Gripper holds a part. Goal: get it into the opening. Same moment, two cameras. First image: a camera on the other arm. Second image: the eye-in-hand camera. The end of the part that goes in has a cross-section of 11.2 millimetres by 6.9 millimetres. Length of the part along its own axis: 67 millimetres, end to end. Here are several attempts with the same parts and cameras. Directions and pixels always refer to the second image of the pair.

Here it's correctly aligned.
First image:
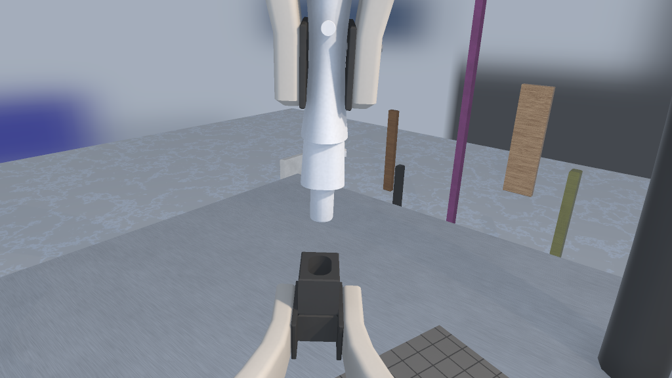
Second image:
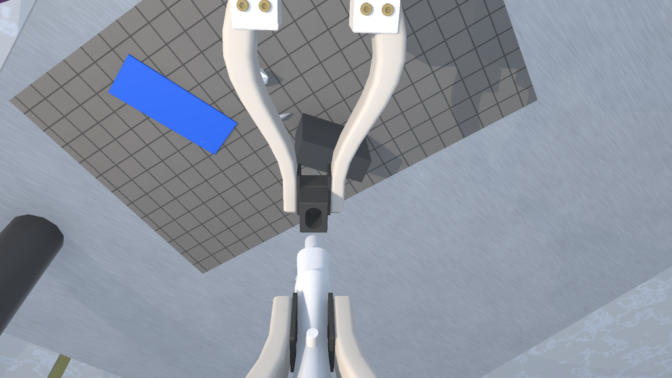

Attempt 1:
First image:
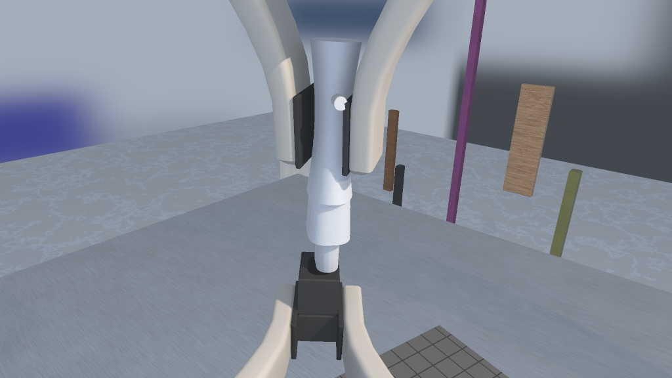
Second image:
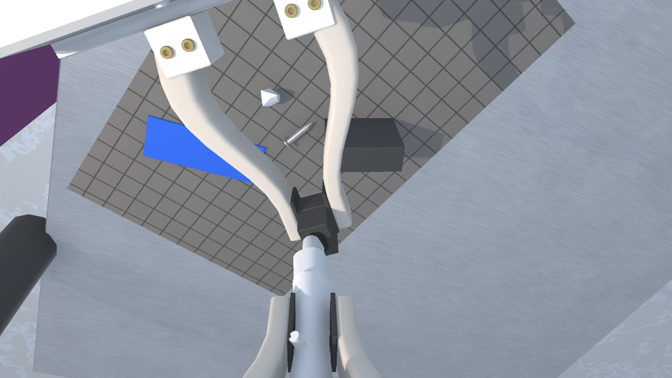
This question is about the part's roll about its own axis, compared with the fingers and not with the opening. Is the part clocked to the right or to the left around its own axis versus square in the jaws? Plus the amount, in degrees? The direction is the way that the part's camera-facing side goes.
left, 27°
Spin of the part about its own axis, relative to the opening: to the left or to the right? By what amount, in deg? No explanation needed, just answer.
left, 8°
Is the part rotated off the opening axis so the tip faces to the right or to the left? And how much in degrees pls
0°
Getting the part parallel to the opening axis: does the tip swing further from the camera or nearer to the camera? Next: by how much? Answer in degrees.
0°
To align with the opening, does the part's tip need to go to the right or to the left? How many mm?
right, 2 mm
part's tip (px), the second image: x=313, y=244
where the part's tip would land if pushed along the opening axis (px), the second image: x=313, y=243
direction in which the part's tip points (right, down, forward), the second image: [-0.04, -0.56, 0.83]
